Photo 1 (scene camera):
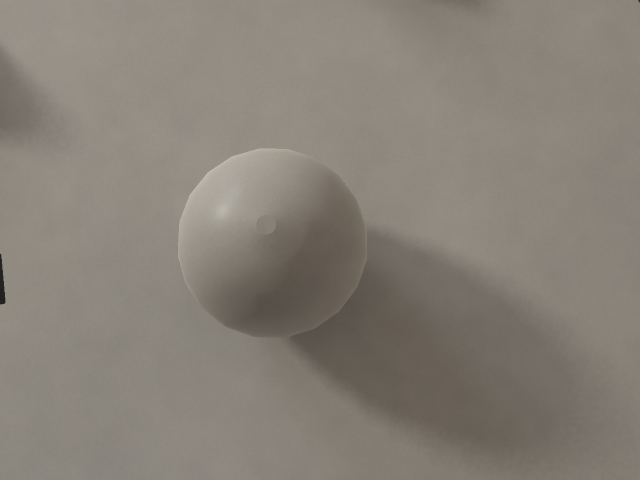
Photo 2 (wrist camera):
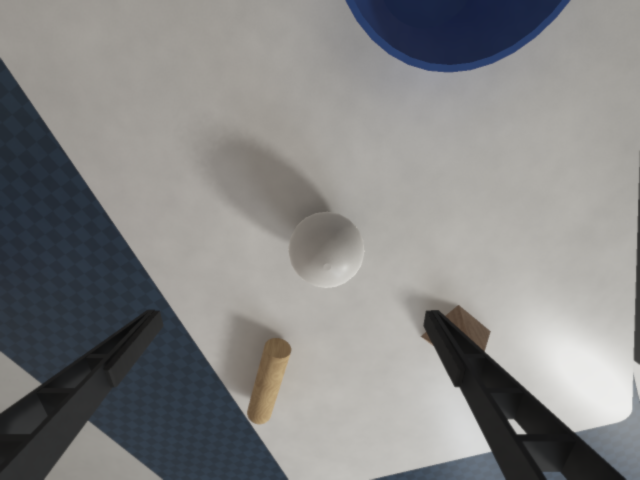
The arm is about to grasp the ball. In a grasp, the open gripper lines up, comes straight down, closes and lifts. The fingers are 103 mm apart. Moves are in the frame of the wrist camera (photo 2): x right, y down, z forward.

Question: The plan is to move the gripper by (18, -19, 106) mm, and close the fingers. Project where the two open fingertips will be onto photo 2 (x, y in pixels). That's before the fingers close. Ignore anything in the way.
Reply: (261, 255) and (397, 255)

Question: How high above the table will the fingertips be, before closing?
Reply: 30 mm

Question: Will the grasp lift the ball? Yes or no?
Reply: Yes

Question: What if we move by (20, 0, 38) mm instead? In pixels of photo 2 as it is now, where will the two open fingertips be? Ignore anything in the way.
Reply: (240, 298) and (436, 298)

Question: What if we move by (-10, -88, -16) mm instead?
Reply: (107, 68) and (412, 69)

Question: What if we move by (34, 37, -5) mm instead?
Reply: (245, 420) and (519, 420)

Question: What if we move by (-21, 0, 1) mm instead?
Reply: (110, 316) and (368, 317)

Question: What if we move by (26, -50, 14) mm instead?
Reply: (238, 195) and (472, 195)

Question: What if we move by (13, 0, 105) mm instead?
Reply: (255, 280) and (391, 280)

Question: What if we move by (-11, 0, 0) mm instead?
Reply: (133, 317) and (395, 317)

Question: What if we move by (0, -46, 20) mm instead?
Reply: (185, 206) and (408, 207)
